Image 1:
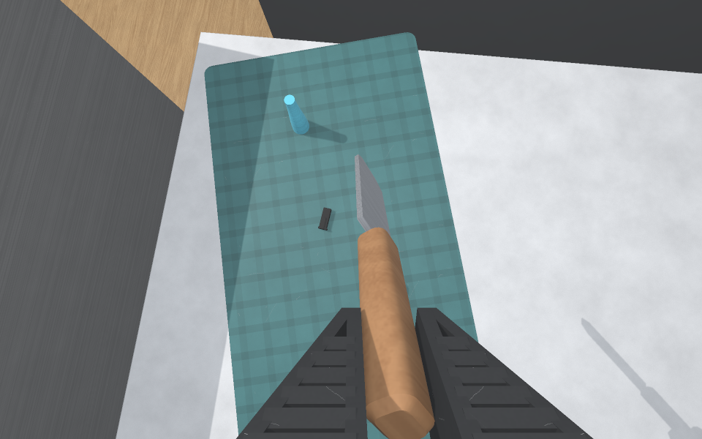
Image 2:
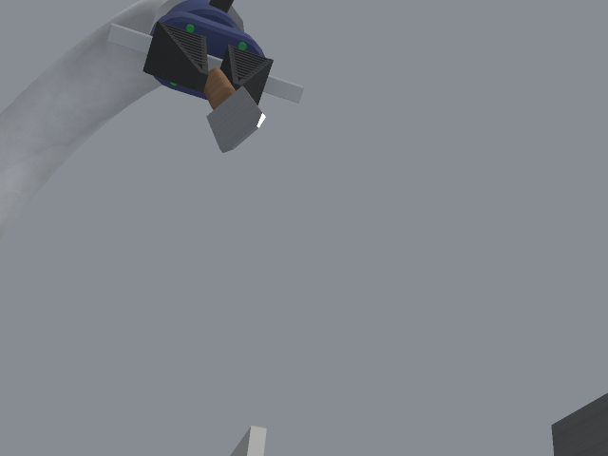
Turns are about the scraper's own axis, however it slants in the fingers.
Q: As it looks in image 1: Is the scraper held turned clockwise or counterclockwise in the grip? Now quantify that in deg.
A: 32° counterclockwise
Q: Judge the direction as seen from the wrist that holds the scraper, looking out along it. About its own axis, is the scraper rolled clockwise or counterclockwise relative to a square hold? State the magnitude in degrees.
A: 32° counterclockwise
